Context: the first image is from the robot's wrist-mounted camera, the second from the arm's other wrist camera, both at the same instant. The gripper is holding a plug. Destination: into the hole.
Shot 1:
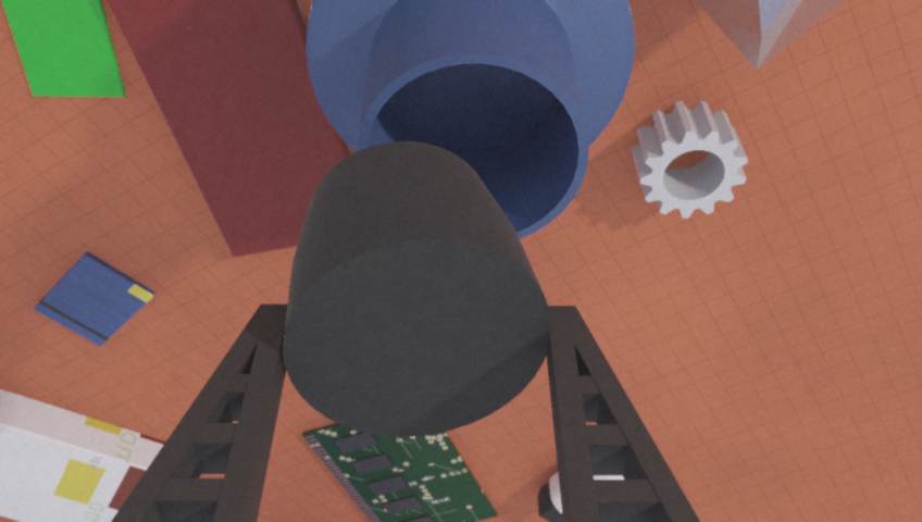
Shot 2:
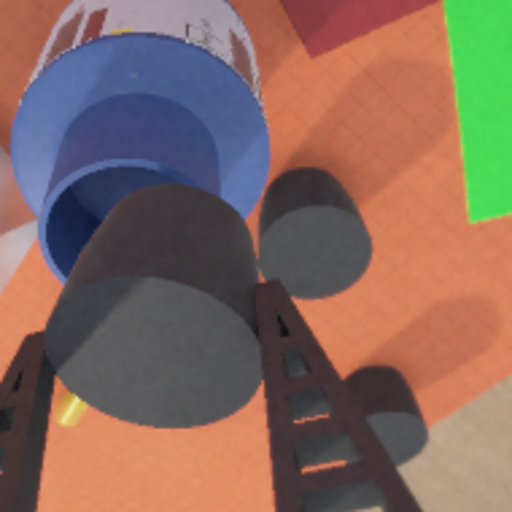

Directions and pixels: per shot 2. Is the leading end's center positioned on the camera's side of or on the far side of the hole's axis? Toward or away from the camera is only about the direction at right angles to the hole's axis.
camera's side
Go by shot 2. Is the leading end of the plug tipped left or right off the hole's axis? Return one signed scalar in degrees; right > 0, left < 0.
6.9
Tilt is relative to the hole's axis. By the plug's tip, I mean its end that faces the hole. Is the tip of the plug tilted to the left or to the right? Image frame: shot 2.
The tip is tilted to the right.
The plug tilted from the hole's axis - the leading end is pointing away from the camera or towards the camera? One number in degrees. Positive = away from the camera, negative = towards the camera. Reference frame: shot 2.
-4.3
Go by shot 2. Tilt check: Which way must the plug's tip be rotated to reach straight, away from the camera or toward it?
The tip must be rotated 4.3° away from the camera.
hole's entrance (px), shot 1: [472, 158]
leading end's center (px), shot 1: [399, 219]
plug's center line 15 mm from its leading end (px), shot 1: [409, 280]
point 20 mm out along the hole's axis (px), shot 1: [474, 235]
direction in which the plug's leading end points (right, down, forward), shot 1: [-0.14, -0.62, 0.77]
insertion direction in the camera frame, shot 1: [0.00, -0.65, 0.76]
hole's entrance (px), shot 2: [129, 239]
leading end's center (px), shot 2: [177, 246]
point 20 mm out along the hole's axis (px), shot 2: [122, 302]
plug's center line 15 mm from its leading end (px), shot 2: [165, 301]
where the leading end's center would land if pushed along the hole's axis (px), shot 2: [178, 212]
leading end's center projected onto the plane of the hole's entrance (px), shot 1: [403, 176]
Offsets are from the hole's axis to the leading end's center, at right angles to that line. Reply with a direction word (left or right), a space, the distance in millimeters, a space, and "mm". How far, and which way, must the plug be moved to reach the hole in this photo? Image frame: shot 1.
right 11.4 mm
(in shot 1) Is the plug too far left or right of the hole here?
left
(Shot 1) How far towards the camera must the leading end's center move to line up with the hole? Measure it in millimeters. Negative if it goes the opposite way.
4.0
